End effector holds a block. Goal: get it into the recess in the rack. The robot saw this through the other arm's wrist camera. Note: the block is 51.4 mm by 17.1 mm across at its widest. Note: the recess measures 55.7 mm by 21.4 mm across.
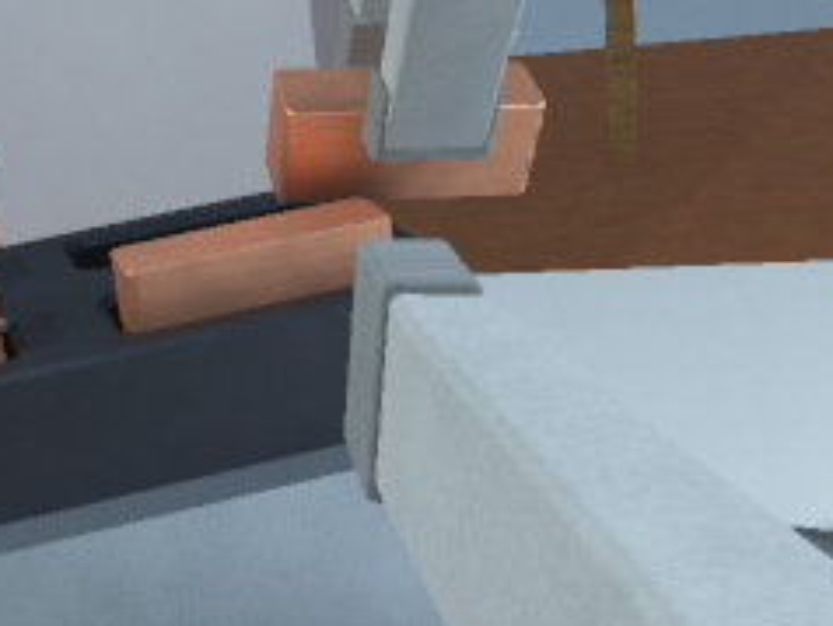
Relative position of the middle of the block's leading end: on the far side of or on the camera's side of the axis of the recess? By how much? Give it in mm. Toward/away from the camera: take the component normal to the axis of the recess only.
Hard to tell from this view: probably between 11 mm to the camera's side and 0 mm. A closer look or another angle would help.
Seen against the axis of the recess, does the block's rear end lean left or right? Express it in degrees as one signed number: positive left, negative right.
-11
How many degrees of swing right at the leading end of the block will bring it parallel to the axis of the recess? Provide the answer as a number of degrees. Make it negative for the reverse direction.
11
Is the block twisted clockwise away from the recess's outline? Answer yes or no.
Yes
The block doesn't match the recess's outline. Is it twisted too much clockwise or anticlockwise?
clockwise
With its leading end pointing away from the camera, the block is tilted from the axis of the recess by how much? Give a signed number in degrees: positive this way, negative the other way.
19
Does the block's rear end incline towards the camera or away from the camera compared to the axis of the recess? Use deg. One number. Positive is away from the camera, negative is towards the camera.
-19
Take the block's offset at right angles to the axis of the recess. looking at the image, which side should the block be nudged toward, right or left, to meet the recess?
left
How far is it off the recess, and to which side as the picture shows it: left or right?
41 mm to the right
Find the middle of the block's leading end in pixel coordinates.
(393, 176)
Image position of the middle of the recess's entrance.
(201, 229)
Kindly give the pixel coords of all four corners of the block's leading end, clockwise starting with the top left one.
(263, 157), (502, 148), (527, 195), (277, 205)
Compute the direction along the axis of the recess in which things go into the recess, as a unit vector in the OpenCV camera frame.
[0.15, 0.92, 0.37]
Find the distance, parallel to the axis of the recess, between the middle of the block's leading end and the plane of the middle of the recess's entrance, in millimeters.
9 mm
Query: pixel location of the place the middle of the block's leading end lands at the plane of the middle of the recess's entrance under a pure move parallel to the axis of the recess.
(397, 217)
